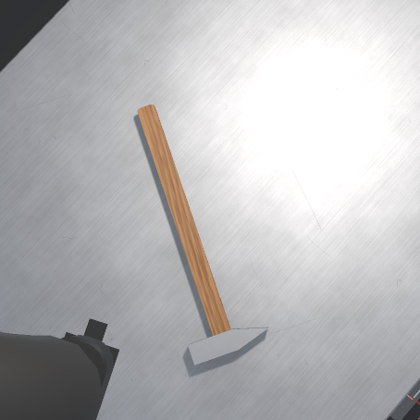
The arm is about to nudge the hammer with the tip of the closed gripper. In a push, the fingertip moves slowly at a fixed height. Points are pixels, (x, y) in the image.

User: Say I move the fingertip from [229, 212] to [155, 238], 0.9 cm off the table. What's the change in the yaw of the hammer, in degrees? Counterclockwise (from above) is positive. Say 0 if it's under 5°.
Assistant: 25
